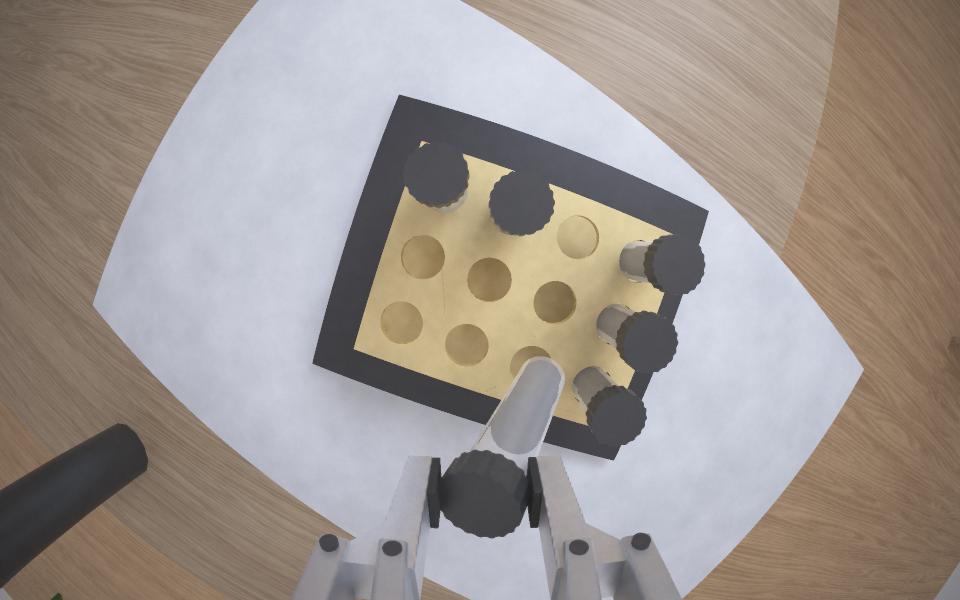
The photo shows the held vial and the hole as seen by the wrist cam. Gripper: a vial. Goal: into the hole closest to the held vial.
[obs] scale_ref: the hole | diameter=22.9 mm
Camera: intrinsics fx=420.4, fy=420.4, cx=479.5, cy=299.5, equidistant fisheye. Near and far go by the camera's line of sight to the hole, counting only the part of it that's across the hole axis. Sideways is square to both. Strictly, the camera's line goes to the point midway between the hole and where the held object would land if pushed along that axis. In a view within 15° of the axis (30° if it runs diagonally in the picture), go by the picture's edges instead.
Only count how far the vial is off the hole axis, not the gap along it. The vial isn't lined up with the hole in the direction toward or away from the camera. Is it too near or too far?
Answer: Too near
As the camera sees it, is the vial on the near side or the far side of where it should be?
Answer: the near side
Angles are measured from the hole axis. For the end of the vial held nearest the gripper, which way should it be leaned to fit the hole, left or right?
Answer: right
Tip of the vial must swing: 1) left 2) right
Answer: 1
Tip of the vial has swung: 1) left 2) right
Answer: 2
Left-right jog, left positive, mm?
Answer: 3.0 mm
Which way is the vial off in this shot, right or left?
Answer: It's off to the right.
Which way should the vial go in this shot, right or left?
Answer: It should go left.
